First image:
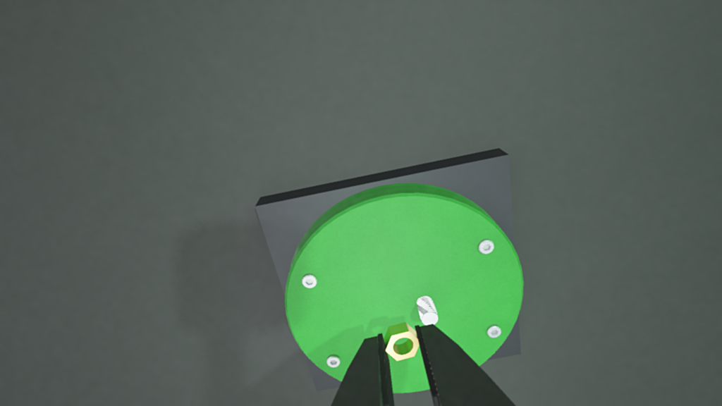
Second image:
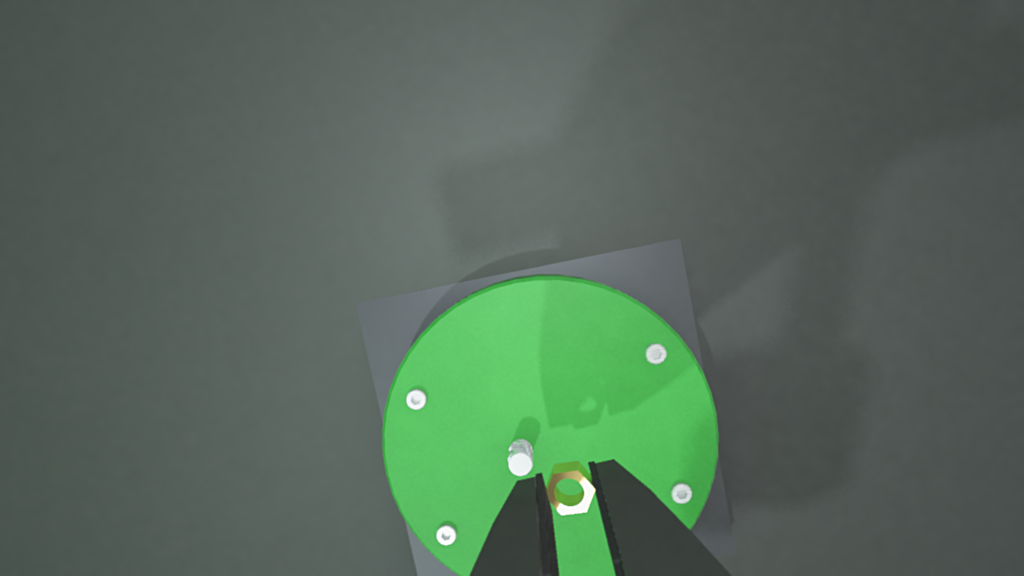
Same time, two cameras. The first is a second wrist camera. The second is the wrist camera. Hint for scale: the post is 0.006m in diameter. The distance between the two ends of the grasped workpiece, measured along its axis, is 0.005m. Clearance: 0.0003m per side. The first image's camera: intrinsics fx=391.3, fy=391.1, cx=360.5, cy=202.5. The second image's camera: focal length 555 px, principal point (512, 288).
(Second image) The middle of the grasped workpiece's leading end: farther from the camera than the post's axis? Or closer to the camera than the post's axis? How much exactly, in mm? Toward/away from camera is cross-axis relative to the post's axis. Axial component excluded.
1.0 mm farther

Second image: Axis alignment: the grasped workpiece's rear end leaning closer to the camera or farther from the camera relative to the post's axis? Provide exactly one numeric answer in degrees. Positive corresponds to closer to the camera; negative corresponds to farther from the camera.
-3

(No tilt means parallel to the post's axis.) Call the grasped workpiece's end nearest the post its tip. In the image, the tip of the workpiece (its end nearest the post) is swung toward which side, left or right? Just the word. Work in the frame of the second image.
right

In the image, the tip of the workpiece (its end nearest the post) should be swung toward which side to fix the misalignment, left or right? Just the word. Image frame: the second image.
left
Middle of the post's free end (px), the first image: (430, 319)
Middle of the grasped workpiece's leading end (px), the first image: (399, 335)
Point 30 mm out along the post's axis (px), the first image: (452, 391)
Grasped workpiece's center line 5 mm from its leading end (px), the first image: (403, 346)
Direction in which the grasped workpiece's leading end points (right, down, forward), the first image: [-0.13, -0.32, 0.94]
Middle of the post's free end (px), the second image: (520, 464)
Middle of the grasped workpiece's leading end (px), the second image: (570, 481)
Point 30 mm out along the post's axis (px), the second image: (516, 529)
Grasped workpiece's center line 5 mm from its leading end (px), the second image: (569, 492)
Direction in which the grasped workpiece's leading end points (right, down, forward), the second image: [0.13, -0.14, 0.98]
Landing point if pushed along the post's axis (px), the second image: (568, 466)
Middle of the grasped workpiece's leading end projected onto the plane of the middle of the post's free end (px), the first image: (396, 319)

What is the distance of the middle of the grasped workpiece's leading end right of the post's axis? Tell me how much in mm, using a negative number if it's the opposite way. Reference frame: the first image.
-11.1

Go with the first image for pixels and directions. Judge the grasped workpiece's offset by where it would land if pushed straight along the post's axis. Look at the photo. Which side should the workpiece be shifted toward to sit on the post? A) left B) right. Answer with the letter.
B
